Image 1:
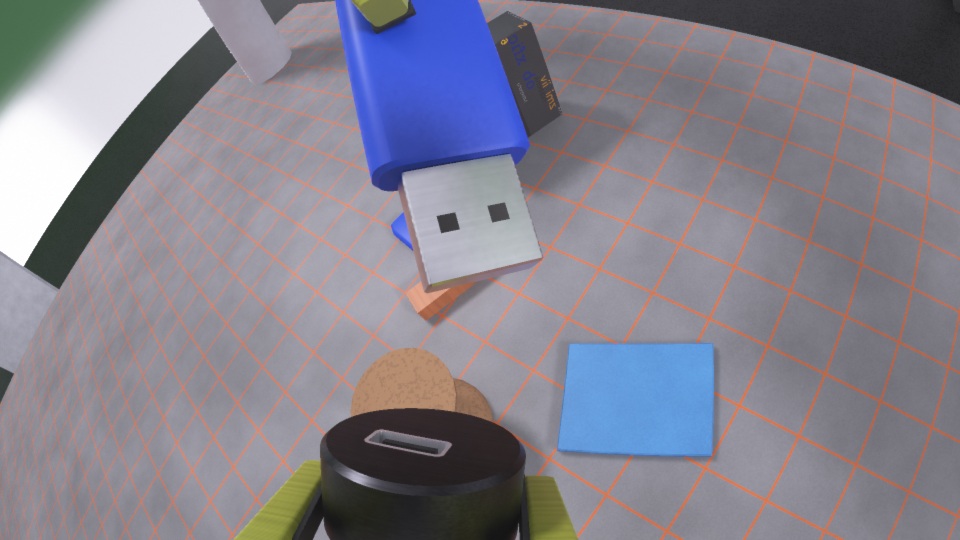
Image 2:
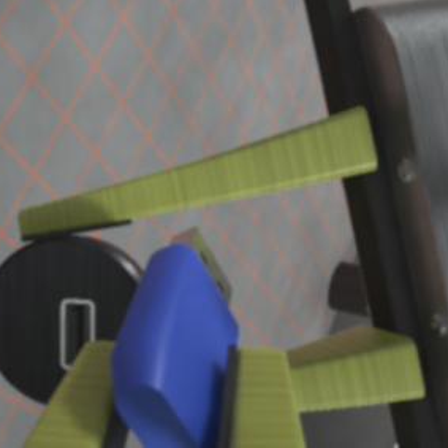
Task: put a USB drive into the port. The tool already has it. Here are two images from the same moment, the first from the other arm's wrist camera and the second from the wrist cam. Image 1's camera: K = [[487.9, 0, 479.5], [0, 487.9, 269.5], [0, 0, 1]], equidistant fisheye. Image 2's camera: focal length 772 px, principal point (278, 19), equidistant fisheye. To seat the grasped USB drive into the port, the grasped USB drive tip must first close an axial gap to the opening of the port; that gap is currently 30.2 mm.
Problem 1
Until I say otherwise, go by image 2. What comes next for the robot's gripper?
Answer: Swing the USB drive's back end 6° right and 21° up in the image, pivoting on its leading end. Turn it 28° clockwise, as seen from its back end. Move the USB drive 23.5 mm left and 16.3 mm down in the image. Then guide it straight in.
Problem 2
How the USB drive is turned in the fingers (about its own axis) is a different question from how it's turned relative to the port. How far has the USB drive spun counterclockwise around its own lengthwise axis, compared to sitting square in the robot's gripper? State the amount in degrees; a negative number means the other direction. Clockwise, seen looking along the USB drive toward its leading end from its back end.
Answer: 27
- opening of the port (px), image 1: (408, 442)
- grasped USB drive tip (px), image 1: (484, 277)
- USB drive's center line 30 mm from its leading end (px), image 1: (416, 37)
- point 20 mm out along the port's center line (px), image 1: (412, 326)
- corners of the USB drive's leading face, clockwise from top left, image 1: (429, 286), (545, 259), (530, 268), (424, 294)
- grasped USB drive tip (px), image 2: (202, 262)
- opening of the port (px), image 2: (77, 335)
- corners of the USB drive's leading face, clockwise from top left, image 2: (171, 236), (196, 224), (233, 288), (208, 299)
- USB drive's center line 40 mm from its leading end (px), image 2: (168, 408)
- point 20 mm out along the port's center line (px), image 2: (61, 350)
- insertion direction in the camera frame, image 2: [-0.12, 0.27, 0.96]
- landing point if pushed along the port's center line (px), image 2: (198, 256)
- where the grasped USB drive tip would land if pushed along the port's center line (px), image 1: (466, 536)
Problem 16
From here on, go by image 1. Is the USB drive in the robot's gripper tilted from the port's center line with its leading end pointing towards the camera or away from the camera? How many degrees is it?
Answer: towards, 13°
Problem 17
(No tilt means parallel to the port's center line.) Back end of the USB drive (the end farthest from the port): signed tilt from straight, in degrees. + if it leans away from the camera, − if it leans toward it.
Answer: 13°
